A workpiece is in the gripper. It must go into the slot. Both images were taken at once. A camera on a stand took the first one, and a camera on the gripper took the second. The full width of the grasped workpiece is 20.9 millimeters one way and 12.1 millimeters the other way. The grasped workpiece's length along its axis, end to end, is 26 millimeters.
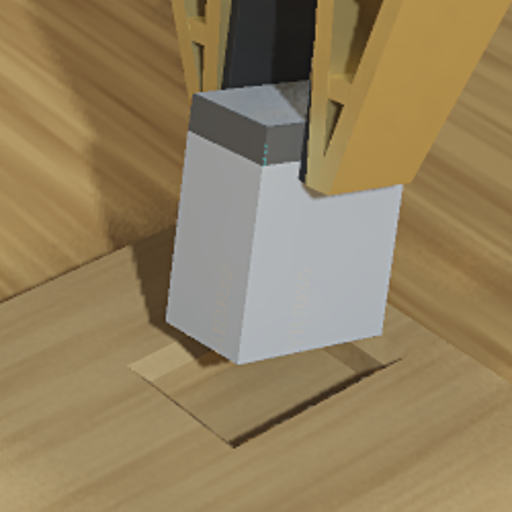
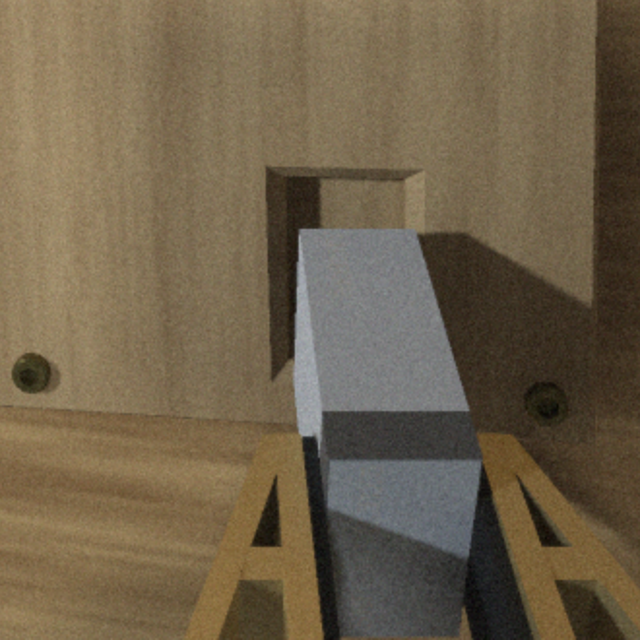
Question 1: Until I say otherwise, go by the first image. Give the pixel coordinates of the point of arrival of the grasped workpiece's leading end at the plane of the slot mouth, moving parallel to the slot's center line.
(272, 353)
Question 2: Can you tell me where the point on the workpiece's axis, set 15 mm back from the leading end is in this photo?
(290, 200)
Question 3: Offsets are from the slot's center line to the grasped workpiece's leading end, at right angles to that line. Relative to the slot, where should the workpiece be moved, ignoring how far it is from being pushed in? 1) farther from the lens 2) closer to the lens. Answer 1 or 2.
2
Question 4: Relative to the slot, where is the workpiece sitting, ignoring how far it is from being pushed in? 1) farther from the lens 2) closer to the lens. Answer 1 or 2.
1
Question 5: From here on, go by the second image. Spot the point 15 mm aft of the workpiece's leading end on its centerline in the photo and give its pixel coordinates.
(374, 428)
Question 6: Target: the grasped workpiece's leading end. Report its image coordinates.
(352, 306)
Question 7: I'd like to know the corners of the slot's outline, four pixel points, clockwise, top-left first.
(282, 182), (406, 186), (408, 376), (287, 370)
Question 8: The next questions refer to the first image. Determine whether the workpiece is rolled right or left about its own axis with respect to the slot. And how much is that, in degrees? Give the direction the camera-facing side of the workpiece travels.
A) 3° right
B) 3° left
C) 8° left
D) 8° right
B
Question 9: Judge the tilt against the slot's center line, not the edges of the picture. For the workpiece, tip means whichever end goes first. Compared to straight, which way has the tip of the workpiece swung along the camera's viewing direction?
Toward the camera
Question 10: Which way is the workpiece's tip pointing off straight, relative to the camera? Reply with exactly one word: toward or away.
toward
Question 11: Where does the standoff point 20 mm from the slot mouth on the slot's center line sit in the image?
(276, 208)
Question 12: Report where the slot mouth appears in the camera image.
(268, 360)
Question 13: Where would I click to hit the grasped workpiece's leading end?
(273, 329)
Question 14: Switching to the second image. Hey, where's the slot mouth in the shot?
(345, 280)
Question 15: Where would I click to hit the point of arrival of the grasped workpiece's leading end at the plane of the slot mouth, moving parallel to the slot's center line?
(351, 290)
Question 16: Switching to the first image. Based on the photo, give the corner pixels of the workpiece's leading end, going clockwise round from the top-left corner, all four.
(165, 322), (306, 295), (381, 335), (237, 365)
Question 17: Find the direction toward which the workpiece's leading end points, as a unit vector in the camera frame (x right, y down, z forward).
[-0.09, 0.97, 0.23]
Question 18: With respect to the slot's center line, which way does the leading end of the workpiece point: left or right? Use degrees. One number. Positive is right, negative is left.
-4
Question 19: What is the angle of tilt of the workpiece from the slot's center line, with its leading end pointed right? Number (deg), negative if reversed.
-4
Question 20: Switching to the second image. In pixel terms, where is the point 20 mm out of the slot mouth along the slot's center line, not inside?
(346, 396)
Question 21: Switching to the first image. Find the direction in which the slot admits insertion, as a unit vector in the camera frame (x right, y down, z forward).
[0.03, 0.89, 0.45]
